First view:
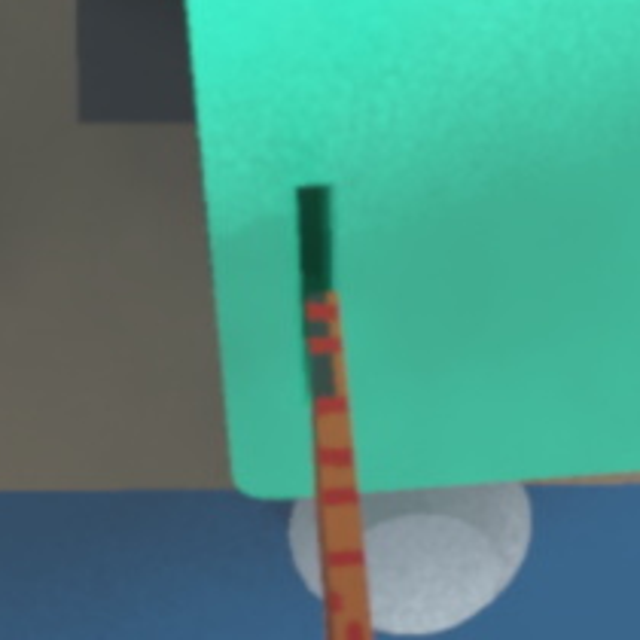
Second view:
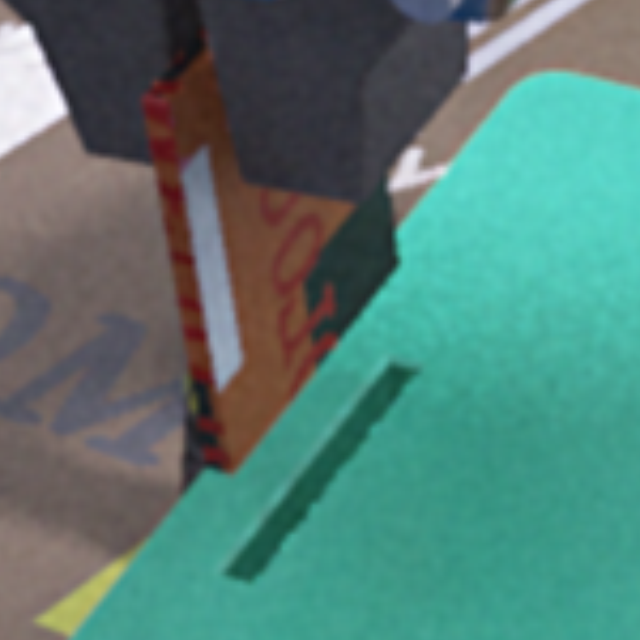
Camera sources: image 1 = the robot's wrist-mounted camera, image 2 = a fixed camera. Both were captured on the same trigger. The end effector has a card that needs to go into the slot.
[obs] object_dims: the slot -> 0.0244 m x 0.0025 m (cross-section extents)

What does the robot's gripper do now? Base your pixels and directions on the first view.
It's lined up and straight, so slide it straight in.
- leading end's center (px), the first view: (325, 402)
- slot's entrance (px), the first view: (317, 301)
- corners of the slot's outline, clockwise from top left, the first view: (296, 190), (330, 187), (336, 399), (305, 401)
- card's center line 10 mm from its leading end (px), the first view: (336, 532)
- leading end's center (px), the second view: (305, 367)
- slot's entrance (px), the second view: (321, 466)
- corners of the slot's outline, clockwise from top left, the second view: (388, 357), (418, 365), (251, 579), (220, 570)
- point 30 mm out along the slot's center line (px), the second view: (270, 129)
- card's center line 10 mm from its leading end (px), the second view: (288, 255)
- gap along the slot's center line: 9 mm
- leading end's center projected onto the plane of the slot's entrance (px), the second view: (320, 464)
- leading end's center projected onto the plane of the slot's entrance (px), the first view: (315, 300)
